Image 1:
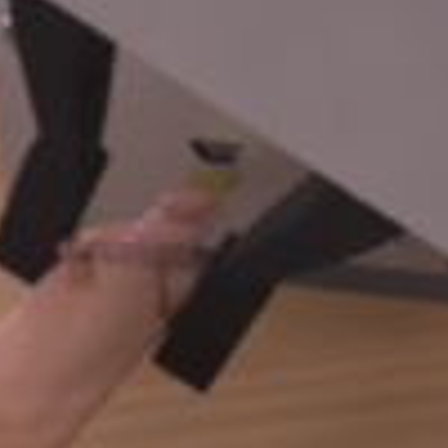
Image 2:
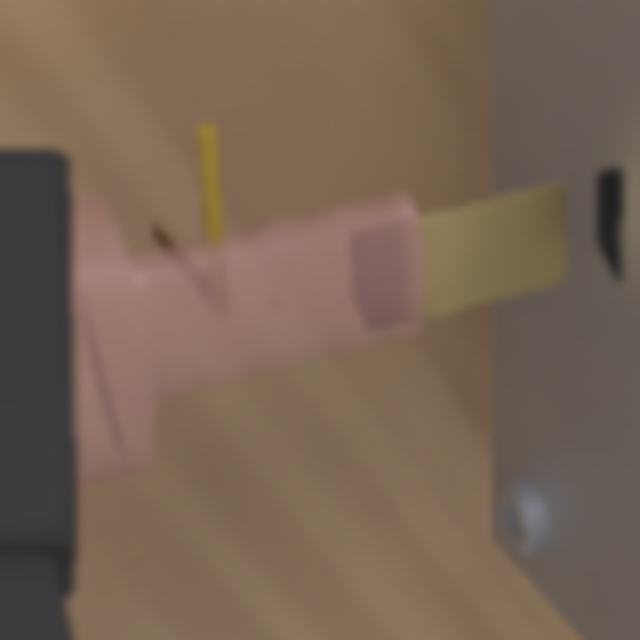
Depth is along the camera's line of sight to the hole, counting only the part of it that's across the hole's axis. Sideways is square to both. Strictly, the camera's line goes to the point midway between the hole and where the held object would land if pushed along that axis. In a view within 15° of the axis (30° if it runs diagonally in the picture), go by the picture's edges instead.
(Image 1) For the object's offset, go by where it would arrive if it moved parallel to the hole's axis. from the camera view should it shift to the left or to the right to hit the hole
to the left

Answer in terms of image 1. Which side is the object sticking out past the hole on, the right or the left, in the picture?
right

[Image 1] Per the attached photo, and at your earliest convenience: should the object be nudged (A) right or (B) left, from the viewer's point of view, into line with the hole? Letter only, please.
B

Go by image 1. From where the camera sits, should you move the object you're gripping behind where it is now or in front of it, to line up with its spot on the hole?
In front
